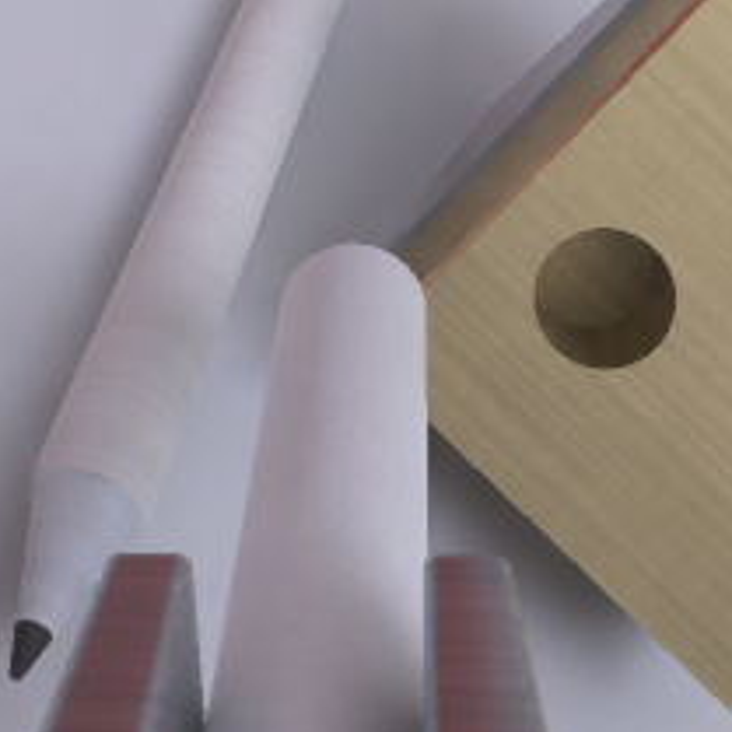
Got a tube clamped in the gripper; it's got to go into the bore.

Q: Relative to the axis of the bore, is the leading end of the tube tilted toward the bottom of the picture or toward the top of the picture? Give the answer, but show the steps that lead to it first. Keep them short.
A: Leading end at (353,311)
30 mm back along its center line: (335,511)
If it were straight, that would be at (331,405)
The difference has a component of 109.6 px toward the bottom of the picture
At about 15.23 px/mm, that's 109.6 / 15.23 = 7.2 mm
Its back end leans asin(7.2 / 30) = 14° that way, so its leading end points toward the top of the picture
Final answer: up
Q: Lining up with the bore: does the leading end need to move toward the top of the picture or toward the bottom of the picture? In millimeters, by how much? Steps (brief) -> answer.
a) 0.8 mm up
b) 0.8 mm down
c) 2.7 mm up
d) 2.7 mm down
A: Leading end at (353,311), bore at (604,298)
Gap along the axis ≈ 20.3 mm
Pushed straight in, it lands at (364,266)
Its miss has a component of 29.1 px toward the top of the picture
Scale that way ≈ 10.7 px/mm
Offset = 29.1 / 10.7 = 2.7 mm
Final answer: d
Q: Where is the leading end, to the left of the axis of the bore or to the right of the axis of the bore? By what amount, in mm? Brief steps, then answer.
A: Leading end at (353,311), bore at (604,298)
Gap along the axis ≈ 20.3 mm
Pushed straight in, it lands at (364,266)
Its miss has a component of 240.5 px left
Scale that way ≈ 10.76 px/mm
Offset = 240.5 / 10.76 = 22.4 mm
Final answer: 22.4 mm left
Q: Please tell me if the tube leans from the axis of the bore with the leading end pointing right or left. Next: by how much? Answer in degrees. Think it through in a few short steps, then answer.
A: Leading end at (353,311)
30 mm back along its center line: (335,511)
If it were straight, that would be at (331,405)
The difference has a component of 3.6 px right
At about 15.25 px/mm, that's 3.6 / 15.25 = 0.2 mm
Its back end leans asin(0.2 / 30) = 0° that way
Final answer: 0 degrees
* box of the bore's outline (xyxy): [533, 228, 675, 368]
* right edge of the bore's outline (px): (676,299)
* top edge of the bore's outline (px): (604,228)
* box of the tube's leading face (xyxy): [281, 244, 425, 376]
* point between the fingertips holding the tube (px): (315,721)
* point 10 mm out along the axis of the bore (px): (615,321)
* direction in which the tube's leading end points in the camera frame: [0.05, -0.25, 0.97]
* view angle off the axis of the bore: 12 degrees
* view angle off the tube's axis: 26 degrees
